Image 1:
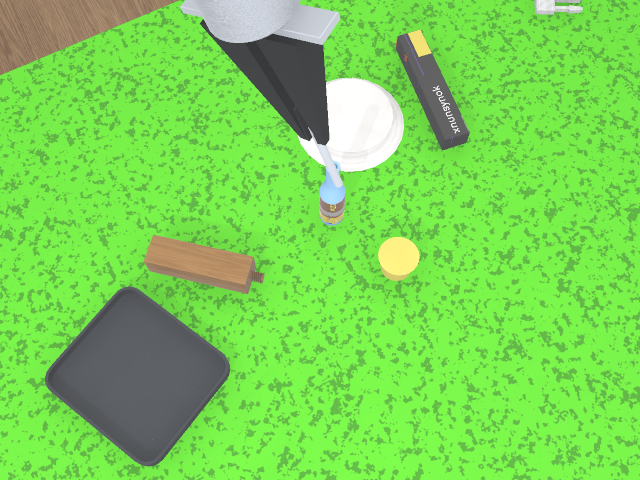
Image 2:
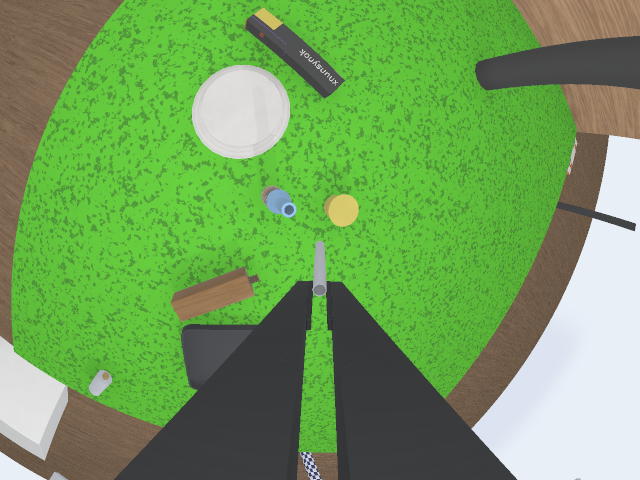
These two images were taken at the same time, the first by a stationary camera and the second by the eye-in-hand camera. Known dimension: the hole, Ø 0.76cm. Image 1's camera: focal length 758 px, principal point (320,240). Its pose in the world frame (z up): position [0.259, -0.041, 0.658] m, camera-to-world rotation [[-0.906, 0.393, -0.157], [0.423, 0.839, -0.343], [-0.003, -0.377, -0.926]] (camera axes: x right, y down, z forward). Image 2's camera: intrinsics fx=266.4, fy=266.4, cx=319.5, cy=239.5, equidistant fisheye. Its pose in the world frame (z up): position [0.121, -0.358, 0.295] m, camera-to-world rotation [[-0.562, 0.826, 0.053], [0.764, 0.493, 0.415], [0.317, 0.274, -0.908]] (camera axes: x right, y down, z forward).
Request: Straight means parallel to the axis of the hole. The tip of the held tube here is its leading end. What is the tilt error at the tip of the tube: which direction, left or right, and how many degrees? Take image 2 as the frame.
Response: Right, 19°
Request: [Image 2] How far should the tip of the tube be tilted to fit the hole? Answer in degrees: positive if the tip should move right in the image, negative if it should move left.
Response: -19°
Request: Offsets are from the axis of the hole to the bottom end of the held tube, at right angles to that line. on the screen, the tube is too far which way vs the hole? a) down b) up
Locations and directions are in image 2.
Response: a
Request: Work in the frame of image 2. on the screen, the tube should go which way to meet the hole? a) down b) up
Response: b
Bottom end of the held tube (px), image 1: (338,184)
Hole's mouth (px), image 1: (333,166)
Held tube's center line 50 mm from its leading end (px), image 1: (321,145)
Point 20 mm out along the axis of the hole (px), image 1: (333,155)
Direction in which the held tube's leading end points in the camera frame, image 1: [0.28, 0.51, 0.82]
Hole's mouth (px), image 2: (289,210)
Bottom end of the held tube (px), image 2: (320,245)
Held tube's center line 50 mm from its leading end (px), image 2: (319,272)
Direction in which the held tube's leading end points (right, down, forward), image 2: [0.00, -0.28, 0.96]
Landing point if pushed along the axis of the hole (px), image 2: (310,236)
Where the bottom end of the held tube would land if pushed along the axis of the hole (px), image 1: (338,197)
